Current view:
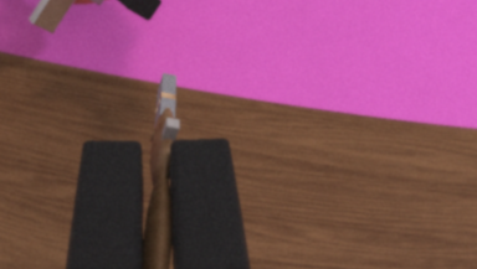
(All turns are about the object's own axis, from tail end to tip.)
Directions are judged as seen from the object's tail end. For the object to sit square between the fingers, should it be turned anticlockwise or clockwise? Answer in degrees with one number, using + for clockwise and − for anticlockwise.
-13

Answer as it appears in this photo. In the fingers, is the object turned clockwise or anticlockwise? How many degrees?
clockwise, 13°

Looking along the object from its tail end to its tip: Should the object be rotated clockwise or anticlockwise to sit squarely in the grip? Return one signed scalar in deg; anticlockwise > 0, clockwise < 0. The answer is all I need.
13
